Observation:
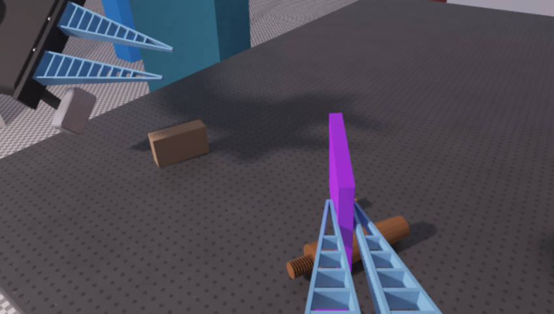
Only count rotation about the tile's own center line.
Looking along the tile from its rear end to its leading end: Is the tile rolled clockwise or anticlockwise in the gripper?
anticlockwise

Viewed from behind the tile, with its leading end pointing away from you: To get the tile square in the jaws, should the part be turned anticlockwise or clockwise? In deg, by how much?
clockwise, 5°

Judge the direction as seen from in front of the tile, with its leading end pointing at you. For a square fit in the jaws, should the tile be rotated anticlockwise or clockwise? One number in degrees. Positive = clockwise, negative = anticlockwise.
-5
